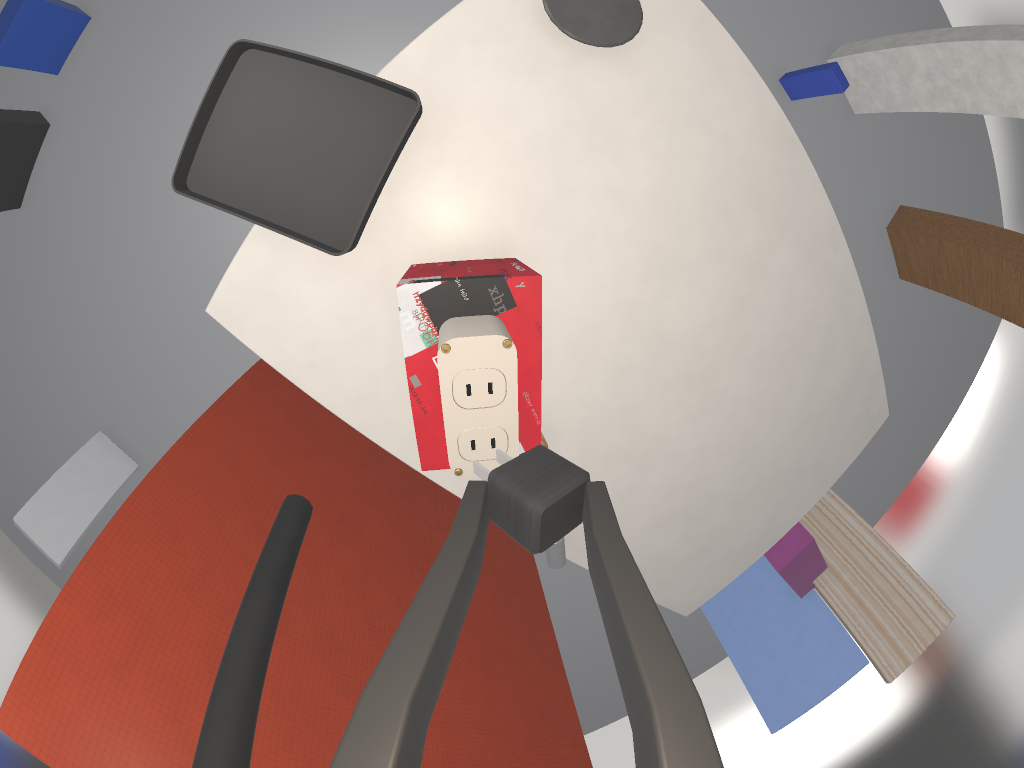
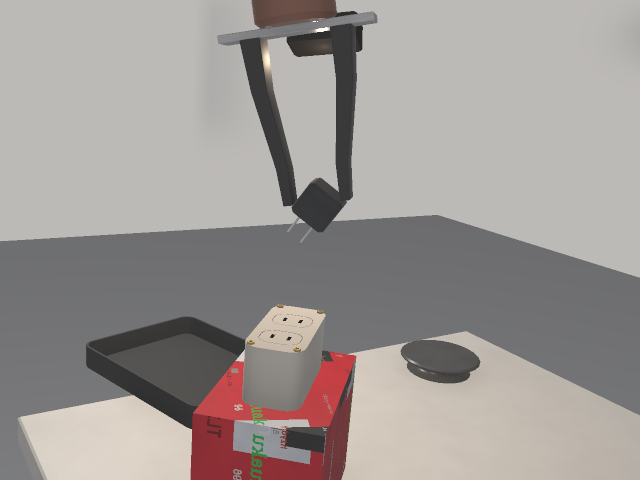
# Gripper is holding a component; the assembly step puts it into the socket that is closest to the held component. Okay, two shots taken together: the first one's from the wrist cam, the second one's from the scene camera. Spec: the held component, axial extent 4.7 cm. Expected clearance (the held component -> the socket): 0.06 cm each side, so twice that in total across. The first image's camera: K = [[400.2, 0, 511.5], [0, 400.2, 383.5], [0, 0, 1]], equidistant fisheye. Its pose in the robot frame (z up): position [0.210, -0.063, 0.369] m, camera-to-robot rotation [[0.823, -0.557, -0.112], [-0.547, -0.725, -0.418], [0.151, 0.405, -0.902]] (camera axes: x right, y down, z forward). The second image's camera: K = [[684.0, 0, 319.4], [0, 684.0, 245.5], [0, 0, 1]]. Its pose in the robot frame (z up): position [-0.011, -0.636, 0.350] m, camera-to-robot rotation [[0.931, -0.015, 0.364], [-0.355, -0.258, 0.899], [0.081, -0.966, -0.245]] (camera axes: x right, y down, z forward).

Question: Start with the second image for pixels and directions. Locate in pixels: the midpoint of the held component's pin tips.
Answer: (294, 236)
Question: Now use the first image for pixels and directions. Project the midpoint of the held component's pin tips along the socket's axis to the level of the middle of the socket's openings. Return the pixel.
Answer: (474, 392)
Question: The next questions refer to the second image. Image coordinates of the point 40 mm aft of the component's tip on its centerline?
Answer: (325, 197)
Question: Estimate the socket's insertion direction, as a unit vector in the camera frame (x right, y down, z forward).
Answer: [-0.08, 0.97, 0.25]
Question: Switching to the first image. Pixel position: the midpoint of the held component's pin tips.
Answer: (485, 460)
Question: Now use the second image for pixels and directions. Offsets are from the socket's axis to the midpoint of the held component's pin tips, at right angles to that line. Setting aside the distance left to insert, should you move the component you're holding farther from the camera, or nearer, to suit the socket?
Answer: Farther
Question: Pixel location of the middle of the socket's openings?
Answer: (292, 320)
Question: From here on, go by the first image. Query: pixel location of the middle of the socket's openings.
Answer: (479, 389)
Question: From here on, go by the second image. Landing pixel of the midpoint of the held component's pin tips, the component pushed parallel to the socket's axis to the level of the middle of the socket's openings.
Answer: (288, 320)
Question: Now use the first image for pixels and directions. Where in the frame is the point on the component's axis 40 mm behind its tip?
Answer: (552, 508)
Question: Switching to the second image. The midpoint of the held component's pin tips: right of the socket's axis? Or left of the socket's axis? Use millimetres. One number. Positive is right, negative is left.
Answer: -3.4
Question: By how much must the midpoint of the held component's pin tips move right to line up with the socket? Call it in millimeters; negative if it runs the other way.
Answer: 3.4
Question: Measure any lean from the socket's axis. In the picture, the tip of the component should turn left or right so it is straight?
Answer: right
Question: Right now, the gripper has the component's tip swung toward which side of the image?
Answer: Left
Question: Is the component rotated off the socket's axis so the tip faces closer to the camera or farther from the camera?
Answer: farther
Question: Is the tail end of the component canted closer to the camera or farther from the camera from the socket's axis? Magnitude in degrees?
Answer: closer, 10.6 degrees
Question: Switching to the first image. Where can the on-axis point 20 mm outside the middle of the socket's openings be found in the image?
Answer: (482, 404)
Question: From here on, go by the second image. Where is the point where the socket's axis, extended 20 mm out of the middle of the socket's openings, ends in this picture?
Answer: (294, 296)
